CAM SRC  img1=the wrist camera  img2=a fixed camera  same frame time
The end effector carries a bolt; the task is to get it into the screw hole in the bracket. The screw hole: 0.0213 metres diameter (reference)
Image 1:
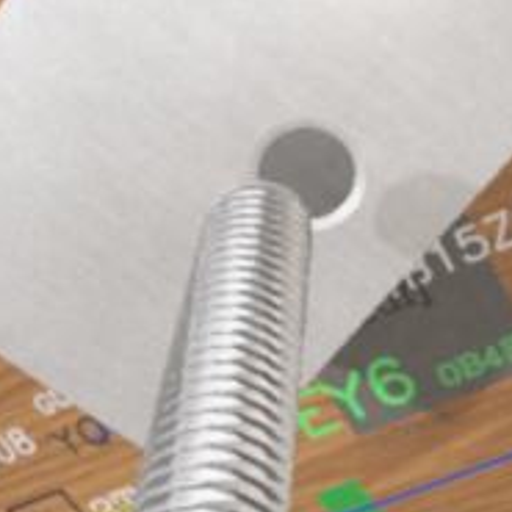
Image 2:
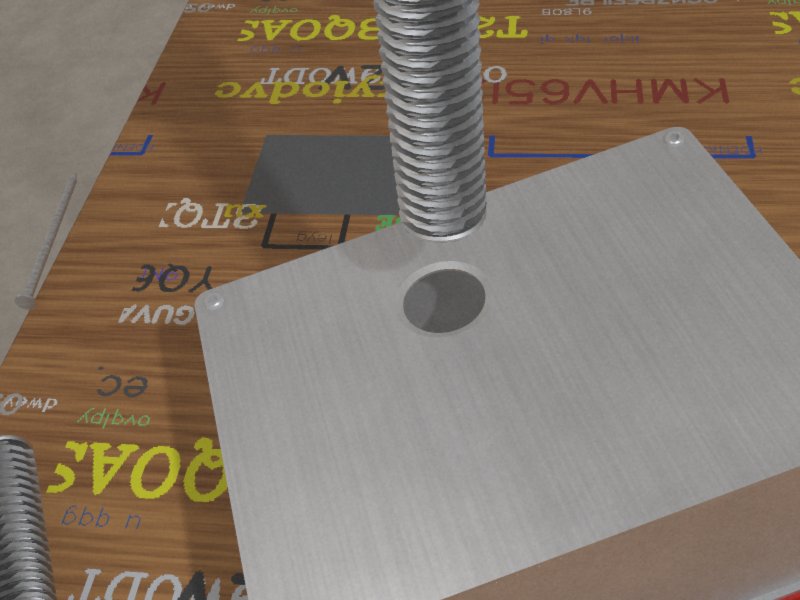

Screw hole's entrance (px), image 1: x=306, y=175
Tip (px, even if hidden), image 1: x=259, y=226
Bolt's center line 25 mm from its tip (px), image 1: x=245, y=305
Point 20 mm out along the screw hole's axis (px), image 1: x=302, y=208
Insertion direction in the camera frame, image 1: [0.00, -0.44, 0.90]
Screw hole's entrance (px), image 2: x=443, y=298
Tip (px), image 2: x=443, y=217
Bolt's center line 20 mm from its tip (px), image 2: x=437, y=141
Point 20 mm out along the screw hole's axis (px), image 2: x=430, y=244
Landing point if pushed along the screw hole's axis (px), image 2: x=464, y=311
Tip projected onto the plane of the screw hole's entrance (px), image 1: x=272, y=169
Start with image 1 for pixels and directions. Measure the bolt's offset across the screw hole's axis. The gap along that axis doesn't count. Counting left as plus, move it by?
-7.5 mm
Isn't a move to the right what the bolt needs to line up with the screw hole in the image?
Yes
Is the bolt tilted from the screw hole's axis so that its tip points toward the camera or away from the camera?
Toward
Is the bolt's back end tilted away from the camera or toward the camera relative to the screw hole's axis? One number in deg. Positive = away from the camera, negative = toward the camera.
+9
